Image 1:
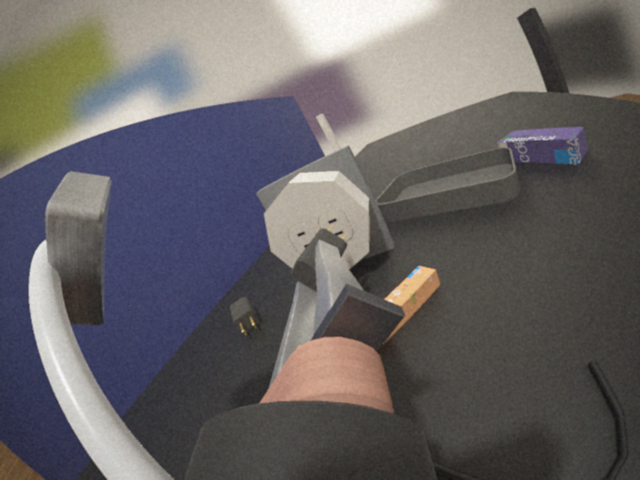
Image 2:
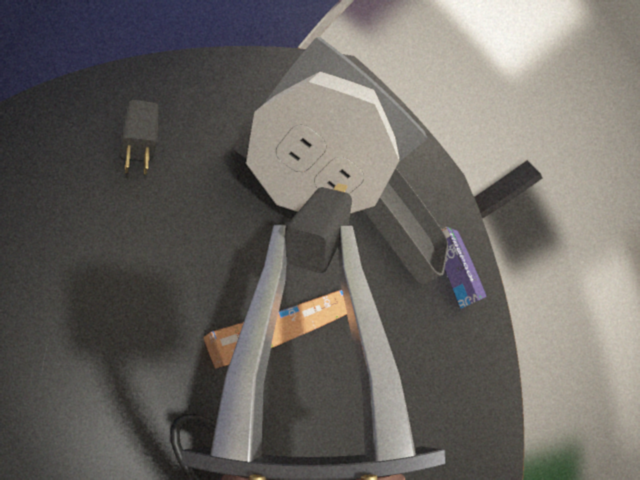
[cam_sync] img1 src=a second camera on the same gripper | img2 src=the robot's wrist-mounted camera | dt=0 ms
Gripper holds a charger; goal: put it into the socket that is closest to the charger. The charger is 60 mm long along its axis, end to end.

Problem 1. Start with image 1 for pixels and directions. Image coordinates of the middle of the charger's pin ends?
(337, 231)

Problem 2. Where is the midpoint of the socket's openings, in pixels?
(335, 227)

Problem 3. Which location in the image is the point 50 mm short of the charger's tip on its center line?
(314, 267)

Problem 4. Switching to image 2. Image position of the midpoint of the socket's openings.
(338, 179)

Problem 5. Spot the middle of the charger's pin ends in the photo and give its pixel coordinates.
(341, 194)

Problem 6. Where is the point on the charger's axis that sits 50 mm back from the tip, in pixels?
(313, 238)

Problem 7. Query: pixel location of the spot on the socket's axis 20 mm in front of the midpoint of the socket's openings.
(335, 196)

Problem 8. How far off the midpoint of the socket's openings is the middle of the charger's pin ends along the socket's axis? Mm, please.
13 mm

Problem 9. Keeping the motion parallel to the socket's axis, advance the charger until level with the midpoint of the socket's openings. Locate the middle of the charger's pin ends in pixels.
(343, 182)

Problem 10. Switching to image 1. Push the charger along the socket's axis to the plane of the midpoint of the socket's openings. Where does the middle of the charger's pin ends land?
(339, 225)

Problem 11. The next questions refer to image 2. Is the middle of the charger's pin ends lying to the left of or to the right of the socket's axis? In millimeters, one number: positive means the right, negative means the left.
4

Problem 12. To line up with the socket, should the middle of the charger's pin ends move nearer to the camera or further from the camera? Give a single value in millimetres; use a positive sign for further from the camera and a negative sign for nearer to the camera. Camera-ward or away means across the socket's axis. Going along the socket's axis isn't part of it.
-2

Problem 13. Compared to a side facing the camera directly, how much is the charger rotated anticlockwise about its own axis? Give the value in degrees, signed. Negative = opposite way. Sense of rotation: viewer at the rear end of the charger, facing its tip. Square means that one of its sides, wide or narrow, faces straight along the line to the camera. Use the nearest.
22

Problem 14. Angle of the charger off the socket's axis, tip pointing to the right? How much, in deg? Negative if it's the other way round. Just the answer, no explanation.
11

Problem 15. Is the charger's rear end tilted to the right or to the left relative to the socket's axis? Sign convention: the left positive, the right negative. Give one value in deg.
11

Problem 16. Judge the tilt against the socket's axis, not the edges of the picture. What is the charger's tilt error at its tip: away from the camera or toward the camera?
The tip is off by 7° away from the camera.

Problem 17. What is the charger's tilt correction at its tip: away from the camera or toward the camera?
The tip needs 7° toward the camera.

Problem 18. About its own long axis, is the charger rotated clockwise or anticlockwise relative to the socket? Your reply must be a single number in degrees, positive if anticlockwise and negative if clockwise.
37

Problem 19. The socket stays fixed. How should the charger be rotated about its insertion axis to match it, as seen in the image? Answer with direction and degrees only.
clockwise 37 degrees
